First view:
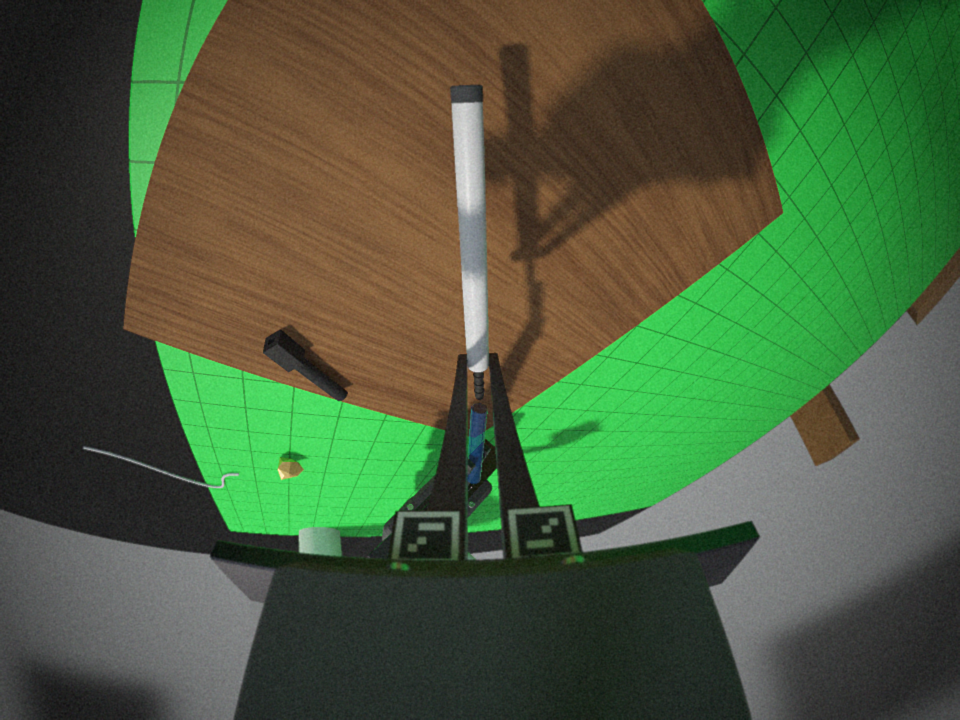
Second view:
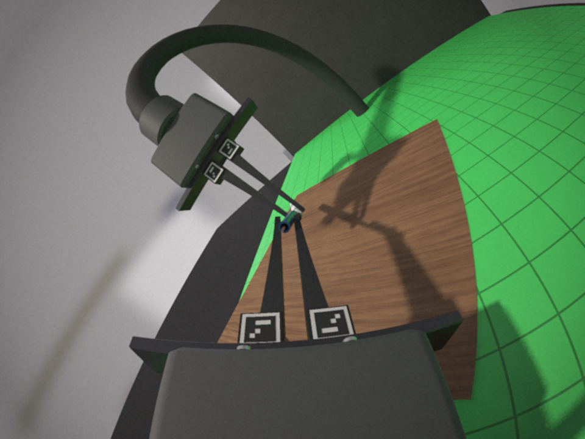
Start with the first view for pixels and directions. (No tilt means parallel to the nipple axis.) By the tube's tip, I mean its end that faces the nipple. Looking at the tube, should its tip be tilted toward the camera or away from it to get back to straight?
toward
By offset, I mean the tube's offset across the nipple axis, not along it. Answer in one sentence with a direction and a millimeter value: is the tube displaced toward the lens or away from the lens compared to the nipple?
It is displaced 6.0 mm toward the lens.
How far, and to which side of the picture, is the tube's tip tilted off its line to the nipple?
5.3° to the right
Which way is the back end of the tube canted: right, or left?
It's canted left.
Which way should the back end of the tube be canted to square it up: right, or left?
It should be canted right.
